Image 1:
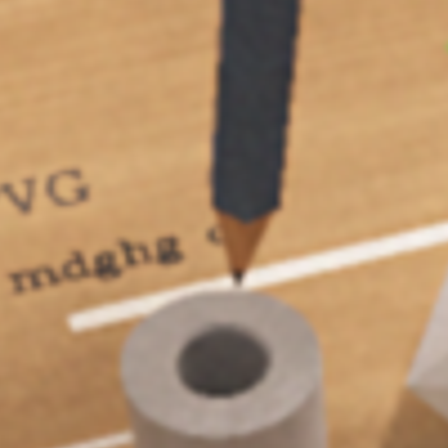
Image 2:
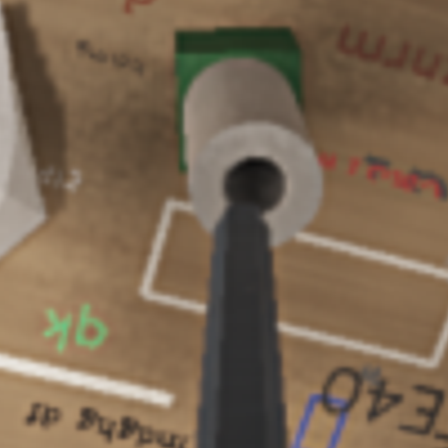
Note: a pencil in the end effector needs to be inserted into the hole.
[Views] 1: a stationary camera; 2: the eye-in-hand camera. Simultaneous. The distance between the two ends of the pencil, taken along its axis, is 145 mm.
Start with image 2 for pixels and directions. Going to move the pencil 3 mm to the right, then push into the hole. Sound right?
Not yet. Tilt the pencil's back end 8.6° away from the viewer, pivoting on its leading end. Then make that move, and guide it straight in.
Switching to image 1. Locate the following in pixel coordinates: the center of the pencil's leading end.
(237, 283)
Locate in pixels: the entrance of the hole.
(221, 360)
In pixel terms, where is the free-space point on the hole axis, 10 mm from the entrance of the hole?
(213, 293)
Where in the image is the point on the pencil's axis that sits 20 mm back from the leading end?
(248, 148)
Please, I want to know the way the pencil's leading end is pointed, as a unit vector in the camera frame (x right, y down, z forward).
[-0.12, 0.49, 0.87]
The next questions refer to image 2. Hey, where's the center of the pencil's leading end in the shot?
(241, 207)
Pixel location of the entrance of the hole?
(256, 187)
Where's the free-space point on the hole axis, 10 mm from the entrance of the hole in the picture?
(260, 208)
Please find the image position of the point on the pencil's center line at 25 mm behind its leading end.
(241, 246)
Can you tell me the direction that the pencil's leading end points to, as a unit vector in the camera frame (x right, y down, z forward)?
[0.00, -0.35, 0.94]
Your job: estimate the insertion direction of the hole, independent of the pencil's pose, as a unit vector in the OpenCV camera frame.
[-0.06, -0.48, 0.88]
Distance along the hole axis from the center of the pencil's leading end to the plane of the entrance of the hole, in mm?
10 mm
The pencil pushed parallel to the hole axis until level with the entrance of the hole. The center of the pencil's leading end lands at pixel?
(238, 186)
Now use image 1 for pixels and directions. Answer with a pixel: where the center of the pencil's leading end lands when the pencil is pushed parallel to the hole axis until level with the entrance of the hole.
(244, 349)
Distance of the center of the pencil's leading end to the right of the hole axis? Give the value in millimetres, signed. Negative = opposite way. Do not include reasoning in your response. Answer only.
3
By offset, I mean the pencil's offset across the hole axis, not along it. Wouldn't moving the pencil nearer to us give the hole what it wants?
Yes
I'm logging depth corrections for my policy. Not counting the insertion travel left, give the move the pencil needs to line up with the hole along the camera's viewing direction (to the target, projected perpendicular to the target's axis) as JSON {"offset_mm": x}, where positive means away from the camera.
{"offset_mm": -1}
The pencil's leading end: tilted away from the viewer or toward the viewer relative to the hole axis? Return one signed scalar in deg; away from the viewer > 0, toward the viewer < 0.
5.6
